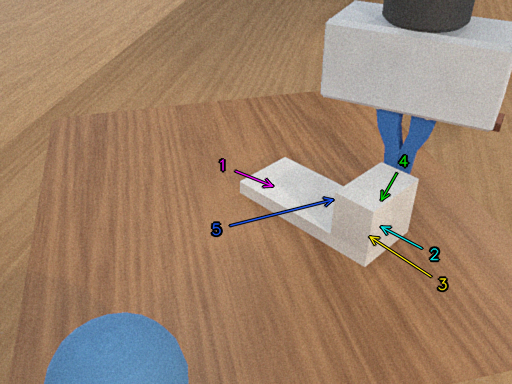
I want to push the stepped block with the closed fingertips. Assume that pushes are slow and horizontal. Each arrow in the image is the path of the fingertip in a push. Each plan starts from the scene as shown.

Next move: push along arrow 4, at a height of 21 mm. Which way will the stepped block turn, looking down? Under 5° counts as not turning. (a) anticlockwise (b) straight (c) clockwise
c

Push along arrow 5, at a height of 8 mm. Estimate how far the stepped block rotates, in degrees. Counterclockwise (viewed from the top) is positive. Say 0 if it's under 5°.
-36
